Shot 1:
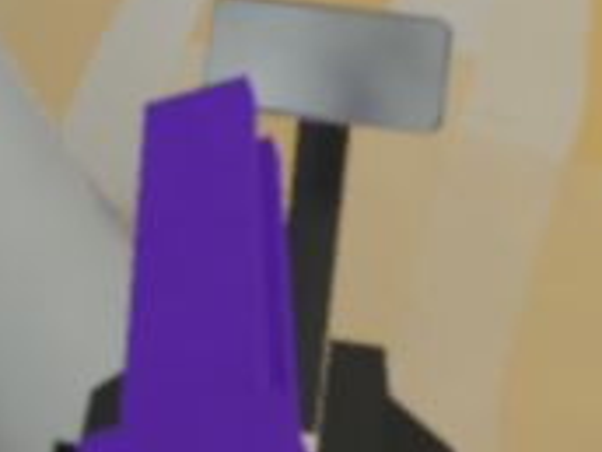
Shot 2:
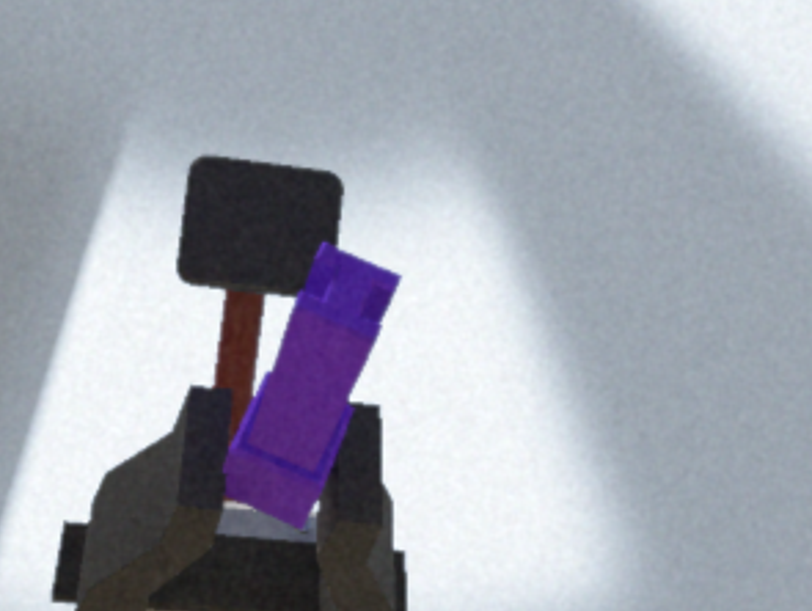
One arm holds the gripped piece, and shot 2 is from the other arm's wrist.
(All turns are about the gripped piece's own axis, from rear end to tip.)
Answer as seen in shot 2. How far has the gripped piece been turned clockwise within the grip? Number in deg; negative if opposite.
19
